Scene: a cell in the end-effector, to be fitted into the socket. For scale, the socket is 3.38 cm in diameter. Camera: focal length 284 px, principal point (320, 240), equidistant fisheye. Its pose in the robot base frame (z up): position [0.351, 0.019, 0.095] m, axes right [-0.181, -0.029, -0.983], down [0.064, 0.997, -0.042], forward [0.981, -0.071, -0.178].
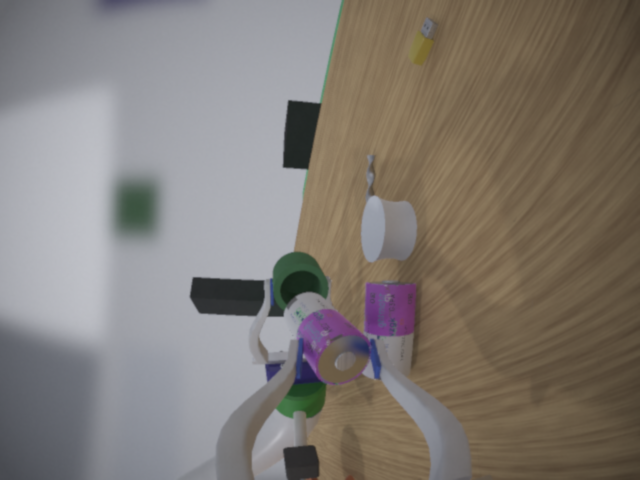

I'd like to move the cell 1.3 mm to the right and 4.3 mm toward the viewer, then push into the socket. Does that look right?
Not yet. Swing the cell's back end 11.4 degrees to the left, pivoting on its tip. Then make that move, and slide it straight in.
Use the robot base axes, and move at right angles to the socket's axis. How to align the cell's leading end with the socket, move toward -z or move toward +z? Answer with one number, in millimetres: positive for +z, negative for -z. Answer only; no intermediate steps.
0.1
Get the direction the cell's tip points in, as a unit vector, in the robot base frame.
[0.95, -0.22, 0.20]
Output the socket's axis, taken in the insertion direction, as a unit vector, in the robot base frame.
[0.96, -0.29, 0.02]
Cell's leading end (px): (306, 314)
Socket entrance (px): (301, 290)
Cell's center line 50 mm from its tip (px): (336, 350)
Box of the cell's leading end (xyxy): [283, 292, 328, 335]
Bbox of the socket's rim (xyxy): [280, 270, 322, 309]
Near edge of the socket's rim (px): (295, 271)
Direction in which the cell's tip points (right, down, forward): [-0.36, -0.17, 0.92]
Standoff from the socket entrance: 31.6 mm
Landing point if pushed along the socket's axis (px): (301, 295)
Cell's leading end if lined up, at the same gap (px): (306, 308)
